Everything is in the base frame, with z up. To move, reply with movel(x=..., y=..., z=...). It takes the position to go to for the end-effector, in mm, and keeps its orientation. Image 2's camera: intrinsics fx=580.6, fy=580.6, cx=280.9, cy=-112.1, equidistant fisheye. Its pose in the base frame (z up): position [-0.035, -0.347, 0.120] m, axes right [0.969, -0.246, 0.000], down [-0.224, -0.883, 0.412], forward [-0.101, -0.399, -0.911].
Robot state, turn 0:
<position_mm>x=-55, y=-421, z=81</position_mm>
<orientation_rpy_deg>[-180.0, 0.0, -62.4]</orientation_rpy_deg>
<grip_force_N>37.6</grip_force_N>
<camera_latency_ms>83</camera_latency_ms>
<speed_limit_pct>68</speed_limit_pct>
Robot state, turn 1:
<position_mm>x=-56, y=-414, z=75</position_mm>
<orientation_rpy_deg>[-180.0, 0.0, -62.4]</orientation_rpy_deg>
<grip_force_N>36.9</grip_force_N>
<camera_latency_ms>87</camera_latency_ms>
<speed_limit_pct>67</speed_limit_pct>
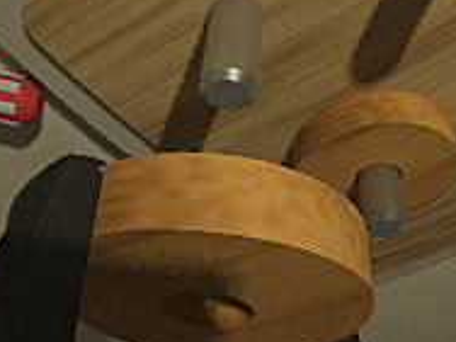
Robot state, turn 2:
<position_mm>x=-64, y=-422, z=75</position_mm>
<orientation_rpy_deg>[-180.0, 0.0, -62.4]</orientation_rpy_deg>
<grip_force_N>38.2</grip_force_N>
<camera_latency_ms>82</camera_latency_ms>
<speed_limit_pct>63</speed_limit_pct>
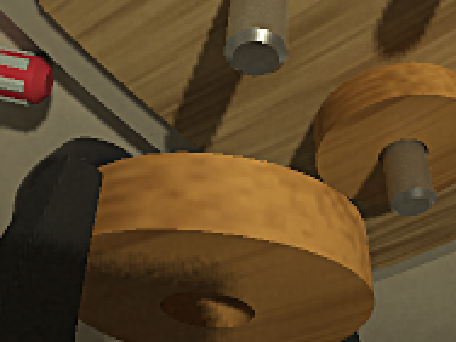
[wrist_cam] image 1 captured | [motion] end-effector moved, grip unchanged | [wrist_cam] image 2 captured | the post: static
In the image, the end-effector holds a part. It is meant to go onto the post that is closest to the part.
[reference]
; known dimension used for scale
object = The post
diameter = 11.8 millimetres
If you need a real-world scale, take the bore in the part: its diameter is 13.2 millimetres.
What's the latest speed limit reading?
63%
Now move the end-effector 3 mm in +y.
movel(x=-64, y=-419, z=75)
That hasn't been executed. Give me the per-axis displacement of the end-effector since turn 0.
x=-9, y=-1, z=-6
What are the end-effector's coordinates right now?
x=-64, y=-422, z=75
